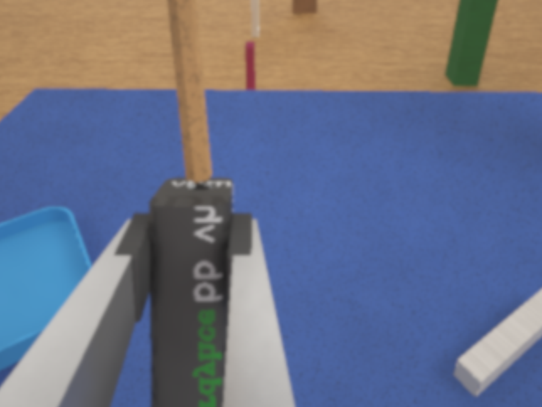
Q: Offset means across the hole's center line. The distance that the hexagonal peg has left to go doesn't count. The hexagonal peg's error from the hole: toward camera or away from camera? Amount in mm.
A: Toward camera, 6 mm.
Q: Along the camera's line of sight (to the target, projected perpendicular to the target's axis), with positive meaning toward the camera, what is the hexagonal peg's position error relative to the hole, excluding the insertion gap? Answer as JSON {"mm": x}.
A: {"mm": 6}
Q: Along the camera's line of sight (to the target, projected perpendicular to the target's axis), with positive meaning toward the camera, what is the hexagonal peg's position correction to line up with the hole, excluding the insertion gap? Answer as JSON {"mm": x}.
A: {"mm": -6}
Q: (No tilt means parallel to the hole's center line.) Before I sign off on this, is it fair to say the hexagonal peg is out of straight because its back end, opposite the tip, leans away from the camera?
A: No
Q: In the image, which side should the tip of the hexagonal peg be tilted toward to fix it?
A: Left
